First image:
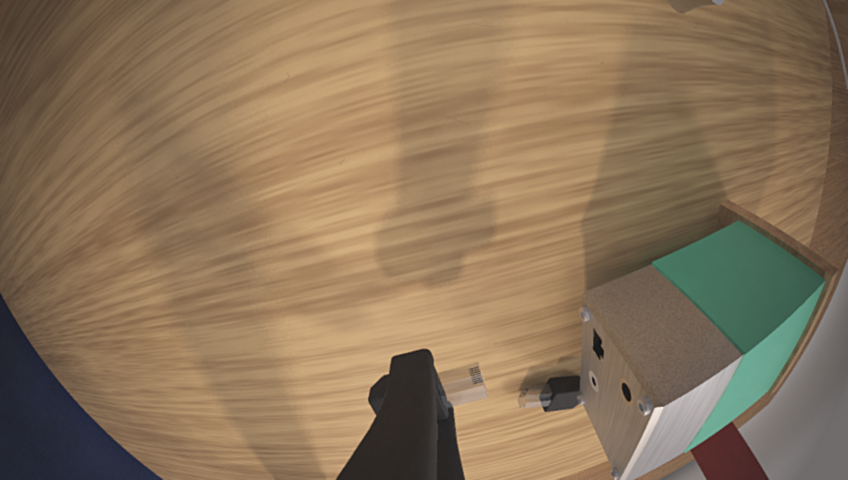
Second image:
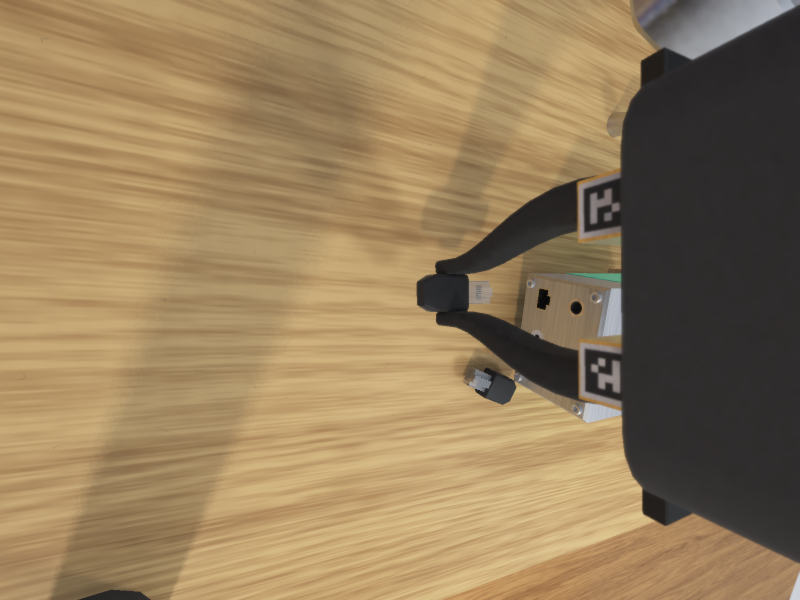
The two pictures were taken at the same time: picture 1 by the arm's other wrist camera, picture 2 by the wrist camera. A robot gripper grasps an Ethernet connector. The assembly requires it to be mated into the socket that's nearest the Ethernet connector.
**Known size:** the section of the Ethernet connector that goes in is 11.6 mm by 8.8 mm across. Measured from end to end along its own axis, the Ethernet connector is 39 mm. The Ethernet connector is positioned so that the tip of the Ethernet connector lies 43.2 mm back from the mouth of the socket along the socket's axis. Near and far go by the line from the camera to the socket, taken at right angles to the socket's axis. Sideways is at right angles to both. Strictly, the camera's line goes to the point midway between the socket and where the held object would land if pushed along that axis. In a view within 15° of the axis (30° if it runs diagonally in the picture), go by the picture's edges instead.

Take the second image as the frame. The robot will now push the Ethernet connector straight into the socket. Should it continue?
Not yet. Roll the Ethernet connector 11.0° clockwise, as seen from its rear end. Move the Ethernet connector 4.5 mm down in the image and 2.7 mm away from the camera. Then guide it straight in.
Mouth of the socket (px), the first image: [597, 344]
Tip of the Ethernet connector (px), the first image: [483, 379]
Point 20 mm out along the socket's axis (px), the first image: [547, 363]
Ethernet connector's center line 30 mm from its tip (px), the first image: [399, 400]
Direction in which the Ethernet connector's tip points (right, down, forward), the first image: [0.95, -0.30, -0.08]
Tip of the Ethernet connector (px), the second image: [485, 292]
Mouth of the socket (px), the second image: [542, 299]
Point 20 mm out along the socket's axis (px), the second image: [516, 299]
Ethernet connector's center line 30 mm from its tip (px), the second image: [437, 293]
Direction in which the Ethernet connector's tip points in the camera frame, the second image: [0.91, -0.02, 0.42]
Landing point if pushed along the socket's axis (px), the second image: [545, 291]
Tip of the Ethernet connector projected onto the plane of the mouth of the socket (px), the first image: [599, 338]

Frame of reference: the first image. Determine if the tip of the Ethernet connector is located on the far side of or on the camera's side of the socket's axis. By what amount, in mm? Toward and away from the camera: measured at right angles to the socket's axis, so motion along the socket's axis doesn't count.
Camera's side, 5.0 mm

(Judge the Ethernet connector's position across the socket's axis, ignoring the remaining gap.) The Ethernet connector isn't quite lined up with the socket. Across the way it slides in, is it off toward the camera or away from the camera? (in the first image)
toward
